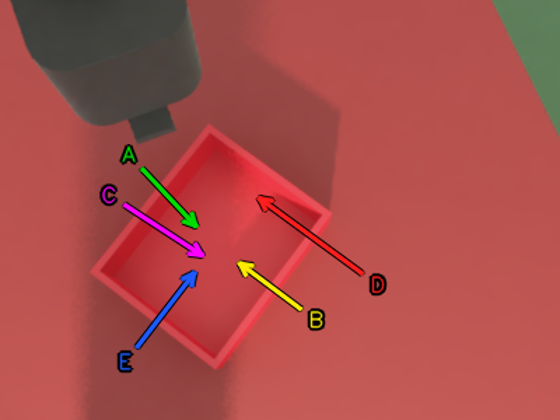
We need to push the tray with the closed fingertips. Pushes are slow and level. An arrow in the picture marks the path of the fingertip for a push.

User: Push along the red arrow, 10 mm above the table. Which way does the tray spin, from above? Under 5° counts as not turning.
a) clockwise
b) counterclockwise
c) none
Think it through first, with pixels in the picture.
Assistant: The push goes from (361, 273) to (259, 198).
In the picture, it goes mostly left.
The center of mass is at (216, 248).
The push's line passes above the center of mass.
Pushing left, above the center of mass, turns it counterclockwise.
Answer: b
